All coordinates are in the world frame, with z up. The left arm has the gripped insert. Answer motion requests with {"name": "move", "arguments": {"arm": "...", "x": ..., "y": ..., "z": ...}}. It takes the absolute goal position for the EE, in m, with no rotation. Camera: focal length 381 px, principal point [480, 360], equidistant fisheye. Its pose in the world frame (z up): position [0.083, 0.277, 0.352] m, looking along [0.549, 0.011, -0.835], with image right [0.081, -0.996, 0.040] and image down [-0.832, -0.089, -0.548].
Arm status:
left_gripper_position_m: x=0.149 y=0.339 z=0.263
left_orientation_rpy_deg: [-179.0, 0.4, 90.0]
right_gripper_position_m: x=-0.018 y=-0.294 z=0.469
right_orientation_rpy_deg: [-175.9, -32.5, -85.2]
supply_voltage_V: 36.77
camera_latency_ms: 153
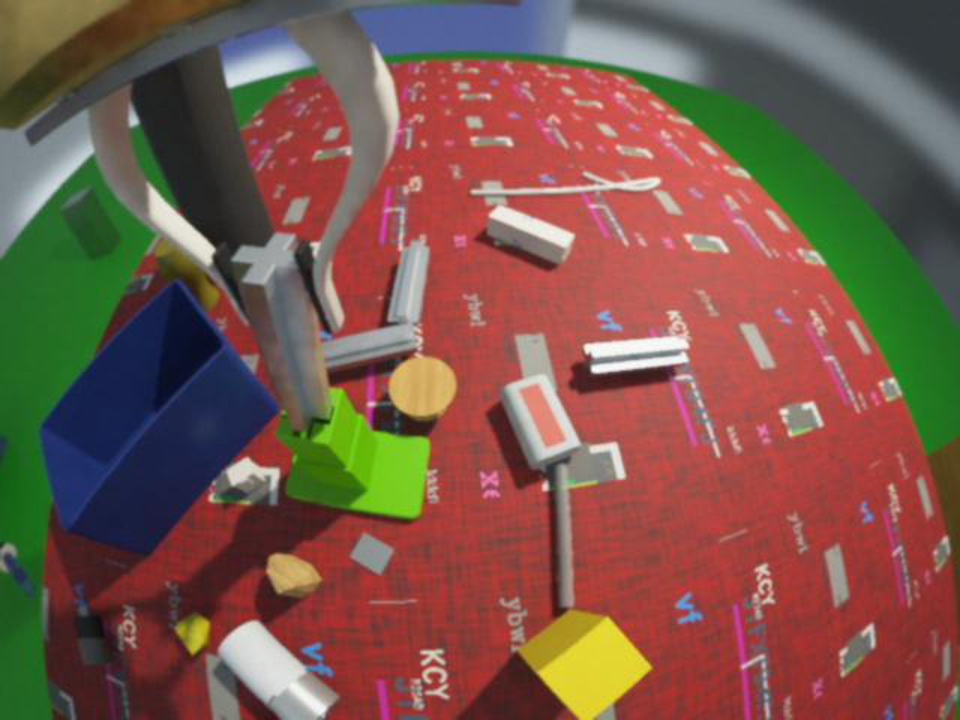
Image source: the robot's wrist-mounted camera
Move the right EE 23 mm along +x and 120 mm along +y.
{"name": "move", "arguments": {"arm": "right", "x": 0.005, "y": -0.174, "z": 0.469}}
